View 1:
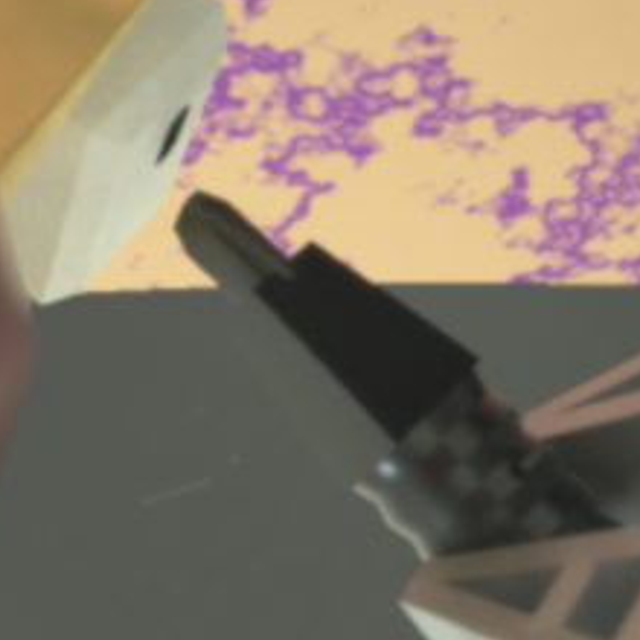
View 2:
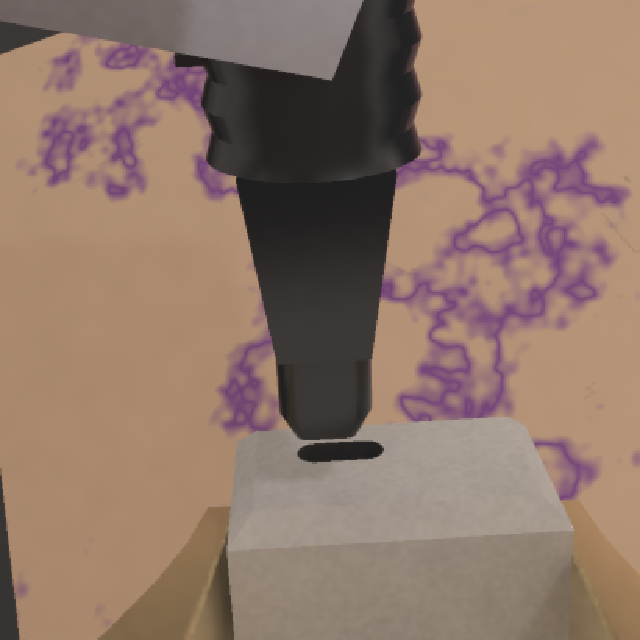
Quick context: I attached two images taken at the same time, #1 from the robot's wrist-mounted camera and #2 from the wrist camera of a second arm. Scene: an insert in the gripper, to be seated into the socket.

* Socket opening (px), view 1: (172, 135)
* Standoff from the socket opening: 5.4 mm

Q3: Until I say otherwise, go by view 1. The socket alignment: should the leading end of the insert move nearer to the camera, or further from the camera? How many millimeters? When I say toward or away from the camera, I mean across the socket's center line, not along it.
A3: 4.4 mm further

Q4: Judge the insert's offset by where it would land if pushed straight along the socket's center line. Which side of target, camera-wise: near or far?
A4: Near.

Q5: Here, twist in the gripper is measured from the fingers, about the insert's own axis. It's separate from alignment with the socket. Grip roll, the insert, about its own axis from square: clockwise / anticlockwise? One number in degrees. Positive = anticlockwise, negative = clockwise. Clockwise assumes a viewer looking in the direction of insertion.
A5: 0
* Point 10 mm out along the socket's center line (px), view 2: (336, 351)
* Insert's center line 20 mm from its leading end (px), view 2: (316, 214)
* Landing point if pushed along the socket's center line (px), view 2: (329, 487)

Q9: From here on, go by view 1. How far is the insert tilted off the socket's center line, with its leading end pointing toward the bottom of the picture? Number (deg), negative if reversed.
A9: -6

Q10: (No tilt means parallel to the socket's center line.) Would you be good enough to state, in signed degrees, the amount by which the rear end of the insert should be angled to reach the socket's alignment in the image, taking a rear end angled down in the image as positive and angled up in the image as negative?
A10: -6°
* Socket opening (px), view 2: (340, 451)
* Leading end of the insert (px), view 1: (186, 209)
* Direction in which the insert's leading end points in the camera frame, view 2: [0.04, 0.90, 0.43]
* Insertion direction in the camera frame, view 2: [0.04, 0.95, 0.31]
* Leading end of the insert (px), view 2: (326, 431)

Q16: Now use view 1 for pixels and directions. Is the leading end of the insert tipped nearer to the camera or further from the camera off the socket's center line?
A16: Further

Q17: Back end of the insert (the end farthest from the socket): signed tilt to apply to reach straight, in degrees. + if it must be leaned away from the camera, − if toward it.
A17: 4°

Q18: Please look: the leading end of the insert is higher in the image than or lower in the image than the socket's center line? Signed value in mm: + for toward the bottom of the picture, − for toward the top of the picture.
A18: 4.3
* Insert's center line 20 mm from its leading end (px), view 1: (366, 381)
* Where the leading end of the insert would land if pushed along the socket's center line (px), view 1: (133, 170)

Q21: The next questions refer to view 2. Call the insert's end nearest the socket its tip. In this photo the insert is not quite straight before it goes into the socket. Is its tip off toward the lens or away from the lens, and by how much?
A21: Away from the lens, 7°
